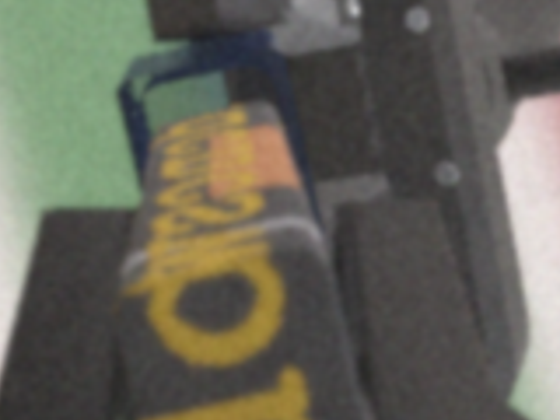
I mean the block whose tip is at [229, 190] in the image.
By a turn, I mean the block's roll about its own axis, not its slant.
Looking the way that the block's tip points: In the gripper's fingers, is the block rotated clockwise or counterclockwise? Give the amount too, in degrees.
12 deg counterclockwise

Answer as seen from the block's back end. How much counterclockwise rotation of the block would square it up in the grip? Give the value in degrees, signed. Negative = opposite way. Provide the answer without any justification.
-12

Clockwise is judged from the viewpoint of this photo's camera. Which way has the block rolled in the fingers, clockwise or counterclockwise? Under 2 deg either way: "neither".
counterclockwise
